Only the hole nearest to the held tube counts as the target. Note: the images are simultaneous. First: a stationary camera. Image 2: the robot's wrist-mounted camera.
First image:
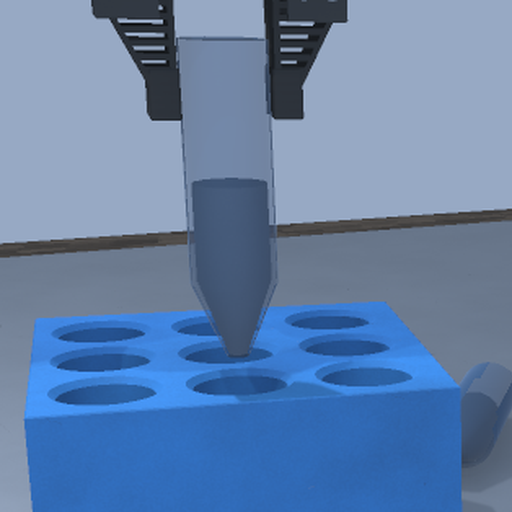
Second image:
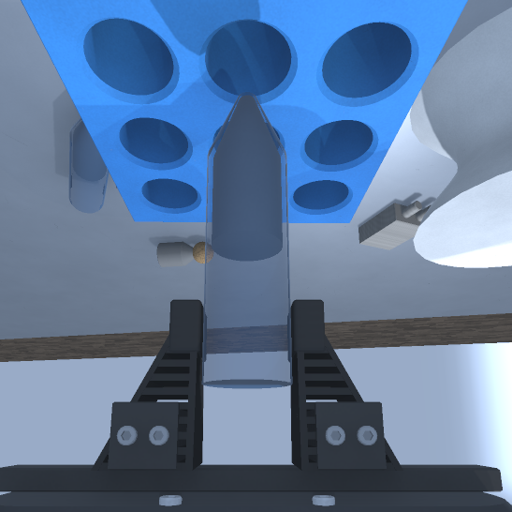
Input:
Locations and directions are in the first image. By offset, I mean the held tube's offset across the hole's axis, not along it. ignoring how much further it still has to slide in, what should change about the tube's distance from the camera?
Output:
make it closer
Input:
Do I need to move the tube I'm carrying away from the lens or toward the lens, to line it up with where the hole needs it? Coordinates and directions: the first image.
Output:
I need to move it toward the lens.
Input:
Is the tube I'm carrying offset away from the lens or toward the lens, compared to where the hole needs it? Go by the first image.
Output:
It's offset away from the lens.
